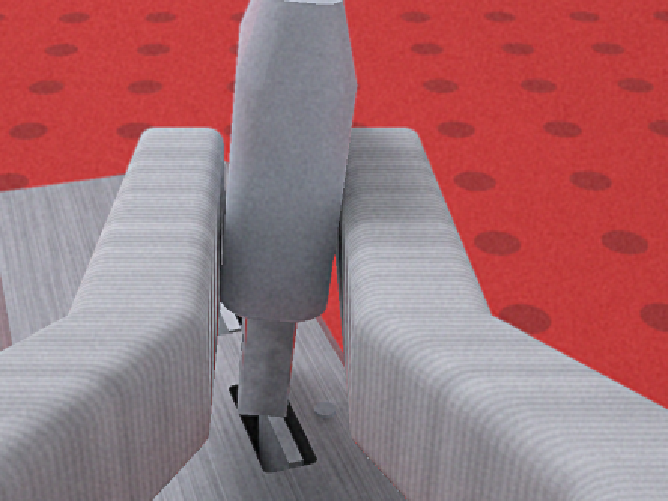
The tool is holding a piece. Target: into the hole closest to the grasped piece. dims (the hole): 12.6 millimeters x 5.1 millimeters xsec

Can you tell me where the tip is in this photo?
(262, 376)
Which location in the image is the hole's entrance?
(271, 422)
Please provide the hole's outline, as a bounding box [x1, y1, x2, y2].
[227, 376, 319, 474]
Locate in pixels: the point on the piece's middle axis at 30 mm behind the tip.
(292, 82)
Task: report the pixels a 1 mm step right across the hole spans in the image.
10.7
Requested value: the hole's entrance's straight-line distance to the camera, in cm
10.3 cm
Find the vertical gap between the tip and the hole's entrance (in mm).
2.8 mm
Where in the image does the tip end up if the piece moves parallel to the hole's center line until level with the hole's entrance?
(262, 398)
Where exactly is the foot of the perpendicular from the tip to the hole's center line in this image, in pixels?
(271, 400)
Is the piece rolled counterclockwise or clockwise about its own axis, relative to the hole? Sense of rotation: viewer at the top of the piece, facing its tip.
Clockwise
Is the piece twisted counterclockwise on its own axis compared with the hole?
No
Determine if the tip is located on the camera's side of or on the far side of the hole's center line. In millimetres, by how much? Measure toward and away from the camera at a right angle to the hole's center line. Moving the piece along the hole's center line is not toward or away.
Far side, 3.4 mm
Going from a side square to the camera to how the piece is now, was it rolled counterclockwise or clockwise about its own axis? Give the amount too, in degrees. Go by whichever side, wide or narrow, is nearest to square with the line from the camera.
Counterclockwise, 2.9°
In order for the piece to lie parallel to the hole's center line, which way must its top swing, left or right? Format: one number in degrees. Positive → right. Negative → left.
-4.9
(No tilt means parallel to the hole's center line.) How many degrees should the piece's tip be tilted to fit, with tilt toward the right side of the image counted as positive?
4.9°
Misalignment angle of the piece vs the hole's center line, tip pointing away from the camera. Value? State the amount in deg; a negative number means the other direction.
-1.6
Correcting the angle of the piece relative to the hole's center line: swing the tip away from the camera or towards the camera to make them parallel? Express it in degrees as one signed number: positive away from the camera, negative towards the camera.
1.6
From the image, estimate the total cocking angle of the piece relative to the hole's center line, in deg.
5.1°
